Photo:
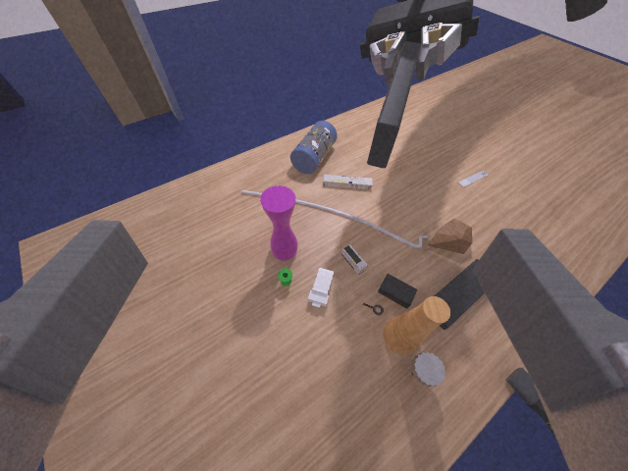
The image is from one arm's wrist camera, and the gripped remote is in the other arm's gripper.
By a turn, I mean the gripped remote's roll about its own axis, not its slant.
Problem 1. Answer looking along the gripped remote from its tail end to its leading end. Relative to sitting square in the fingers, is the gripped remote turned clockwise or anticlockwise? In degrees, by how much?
20° anticlockwise
